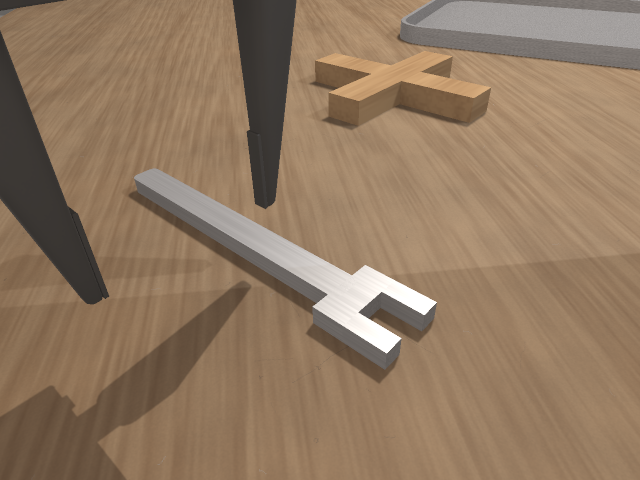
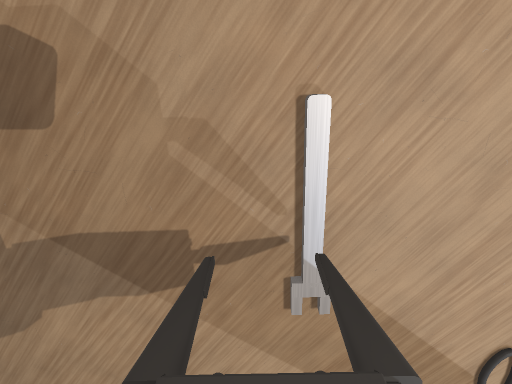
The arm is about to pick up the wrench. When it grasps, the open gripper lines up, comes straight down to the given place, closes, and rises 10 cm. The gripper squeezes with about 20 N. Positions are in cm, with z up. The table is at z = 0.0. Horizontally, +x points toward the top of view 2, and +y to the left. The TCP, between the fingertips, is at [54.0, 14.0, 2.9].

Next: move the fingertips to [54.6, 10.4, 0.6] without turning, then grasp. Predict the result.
It's held firmly, and lifts cleanly.

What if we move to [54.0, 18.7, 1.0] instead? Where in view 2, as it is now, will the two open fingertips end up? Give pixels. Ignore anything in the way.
[154, 243] and [244, 240]

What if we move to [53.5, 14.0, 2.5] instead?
[216, 261] and [313, 258]
